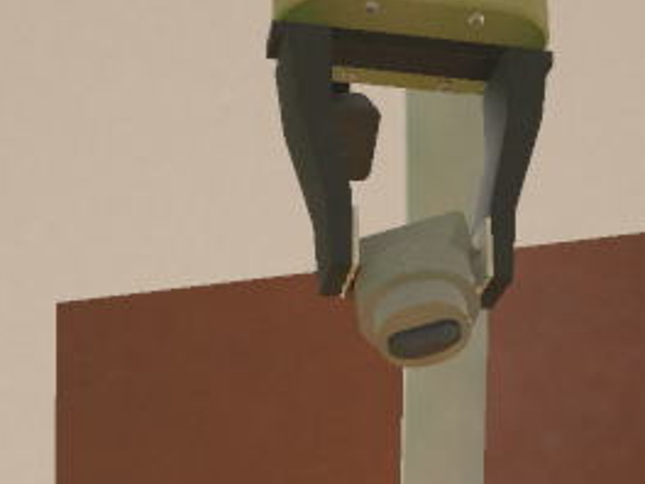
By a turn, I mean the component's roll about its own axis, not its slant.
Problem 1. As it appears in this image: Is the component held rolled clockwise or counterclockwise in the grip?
counterclockwise

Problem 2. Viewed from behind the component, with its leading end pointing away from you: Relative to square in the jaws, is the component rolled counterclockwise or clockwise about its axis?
clockwise

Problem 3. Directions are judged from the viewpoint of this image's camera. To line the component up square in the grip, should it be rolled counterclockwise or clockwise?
clockwise
